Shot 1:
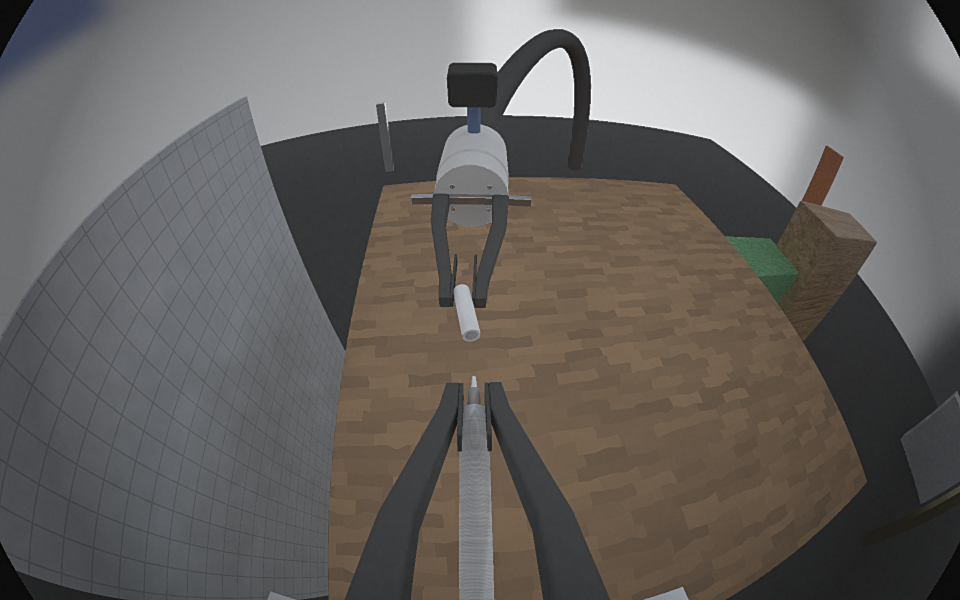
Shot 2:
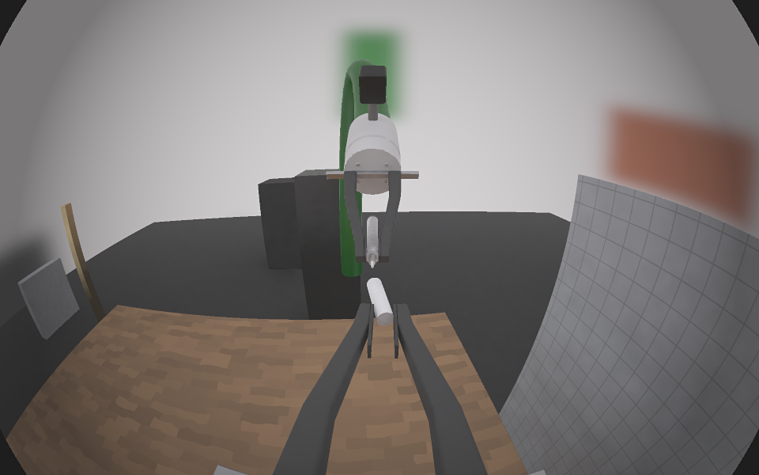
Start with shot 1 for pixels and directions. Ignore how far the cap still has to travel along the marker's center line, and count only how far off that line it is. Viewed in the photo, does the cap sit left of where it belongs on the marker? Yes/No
Yes

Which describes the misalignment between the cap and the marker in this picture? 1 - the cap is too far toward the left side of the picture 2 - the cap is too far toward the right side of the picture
1

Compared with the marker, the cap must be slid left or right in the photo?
Right

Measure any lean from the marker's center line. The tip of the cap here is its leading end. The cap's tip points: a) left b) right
b
